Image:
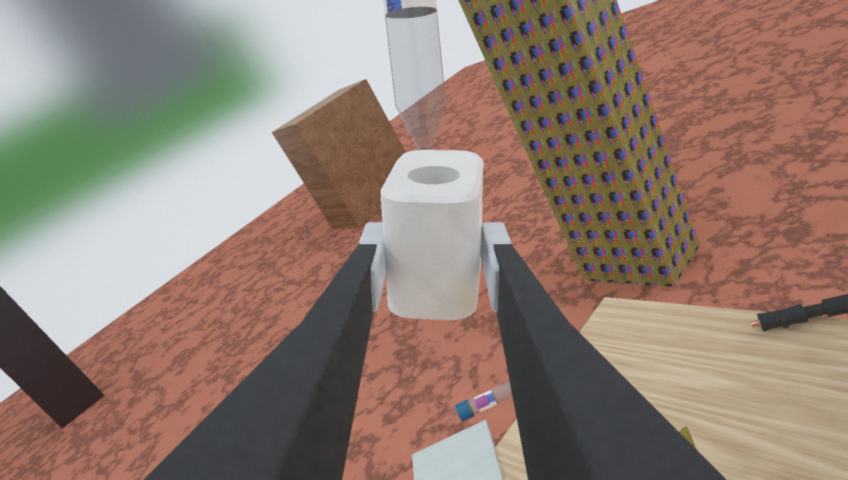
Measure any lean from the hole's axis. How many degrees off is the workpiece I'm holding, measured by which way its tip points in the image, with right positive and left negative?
5°

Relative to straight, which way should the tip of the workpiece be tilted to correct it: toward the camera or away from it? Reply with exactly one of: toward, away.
away

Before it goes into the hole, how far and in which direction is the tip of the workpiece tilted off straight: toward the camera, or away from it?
16° toward the camera

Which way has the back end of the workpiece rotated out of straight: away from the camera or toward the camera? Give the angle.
Away from the camera, 16°

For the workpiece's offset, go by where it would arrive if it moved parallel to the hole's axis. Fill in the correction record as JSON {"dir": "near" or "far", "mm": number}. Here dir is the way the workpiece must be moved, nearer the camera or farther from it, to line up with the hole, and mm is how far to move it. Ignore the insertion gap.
{"dir": "far", "mm": 8.4}

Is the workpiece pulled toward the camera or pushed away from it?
pulled

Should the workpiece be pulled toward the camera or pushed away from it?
pushed

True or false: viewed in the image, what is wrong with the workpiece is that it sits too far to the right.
False
